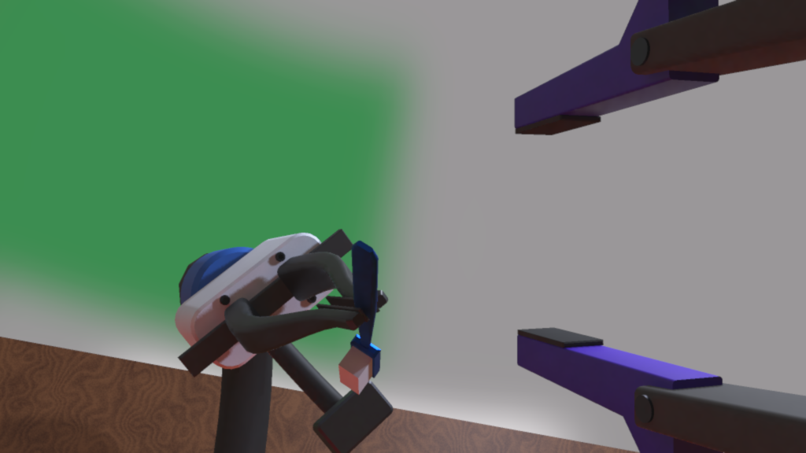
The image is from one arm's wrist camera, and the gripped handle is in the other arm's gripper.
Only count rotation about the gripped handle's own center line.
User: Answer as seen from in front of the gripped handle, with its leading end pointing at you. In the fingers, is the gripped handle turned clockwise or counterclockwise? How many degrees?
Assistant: Counterclockwise, 12 degrees
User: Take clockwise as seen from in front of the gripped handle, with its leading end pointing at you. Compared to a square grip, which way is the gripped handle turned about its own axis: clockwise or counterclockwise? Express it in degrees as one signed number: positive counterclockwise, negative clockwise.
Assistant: 12
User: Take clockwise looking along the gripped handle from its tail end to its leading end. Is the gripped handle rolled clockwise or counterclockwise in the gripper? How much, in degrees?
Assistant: Clockwise, 12 degrees
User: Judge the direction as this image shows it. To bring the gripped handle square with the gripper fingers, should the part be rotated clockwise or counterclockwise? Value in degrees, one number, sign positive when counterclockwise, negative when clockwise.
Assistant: -12
